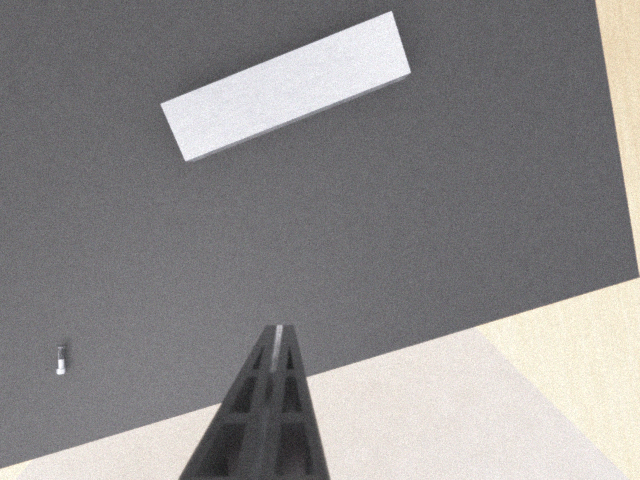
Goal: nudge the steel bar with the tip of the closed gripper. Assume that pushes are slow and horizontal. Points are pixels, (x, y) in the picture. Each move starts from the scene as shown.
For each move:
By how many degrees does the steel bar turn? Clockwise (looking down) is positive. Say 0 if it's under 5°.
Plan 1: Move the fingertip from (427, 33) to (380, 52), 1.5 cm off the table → 0
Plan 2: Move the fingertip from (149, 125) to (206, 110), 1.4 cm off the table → 0
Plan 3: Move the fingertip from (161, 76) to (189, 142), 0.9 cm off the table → -20
